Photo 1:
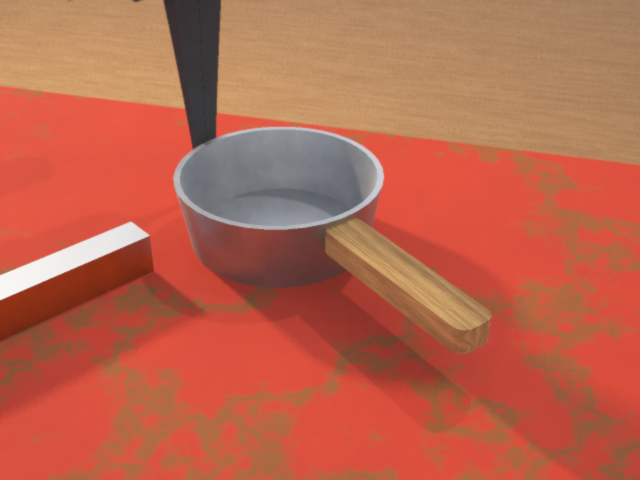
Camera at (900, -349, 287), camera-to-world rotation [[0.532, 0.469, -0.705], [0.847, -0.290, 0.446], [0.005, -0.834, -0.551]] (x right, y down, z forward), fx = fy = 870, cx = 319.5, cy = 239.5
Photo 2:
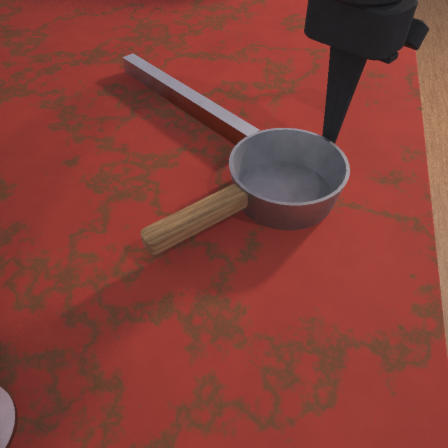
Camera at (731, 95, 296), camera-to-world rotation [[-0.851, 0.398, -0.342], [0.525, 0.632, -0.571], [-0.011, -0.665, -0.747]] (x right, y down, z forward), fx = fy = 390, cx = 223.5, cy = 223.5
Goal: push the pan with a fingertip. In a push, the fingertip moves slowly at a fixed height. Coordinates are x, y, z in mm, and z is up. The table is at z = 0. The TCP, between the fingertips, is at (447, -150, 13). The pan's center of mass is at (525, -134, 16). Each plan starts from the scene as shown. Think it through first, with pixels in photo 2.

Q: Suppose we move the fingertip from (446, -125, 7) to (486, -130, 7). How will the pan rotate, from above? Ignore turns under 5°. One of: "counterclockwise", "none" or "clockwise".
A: Center of mass: (279, 185)
Path: (339, 171) to (309, 181)
The line of the push goes through the center of mass.
That leaves almost no lever to turn it.
Answer: none

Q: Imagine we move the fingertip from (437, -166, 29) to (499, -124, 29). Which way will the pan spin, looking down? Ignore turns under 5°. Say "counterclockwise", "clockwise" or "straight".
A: Center of mass: (279, 185)
Path: (325, 133) to (306, 172)
Looking along the push, its line passes 22 mm left of the center of mass.
Pushing on the left turns it clockwise.
Answer: clockwise

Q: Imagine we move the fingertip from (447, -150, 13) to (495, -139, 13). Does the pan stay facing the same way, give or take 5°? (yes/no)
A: Center of mass: (279, 185)
Path: (325, 155) to (298, 175)
Looking along the push, its line passes 2 mm left of the center of mass.
That leaves almost no lever to turn it.
Answer: yes
